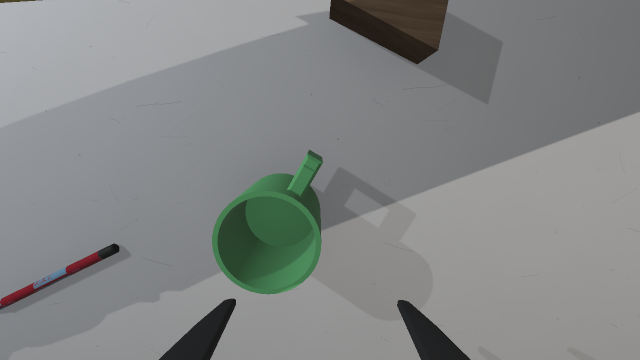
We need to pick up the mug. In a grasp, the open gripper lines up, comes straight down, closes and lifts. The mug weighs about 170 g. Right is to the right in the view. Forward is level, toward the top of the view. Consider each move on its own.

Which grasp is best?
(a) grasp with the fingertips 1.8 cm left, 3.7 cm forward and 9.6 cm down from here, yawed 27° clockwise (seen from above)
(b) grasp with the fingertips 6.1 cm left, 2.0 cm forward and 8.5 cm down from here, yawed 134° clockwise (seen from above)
(a)
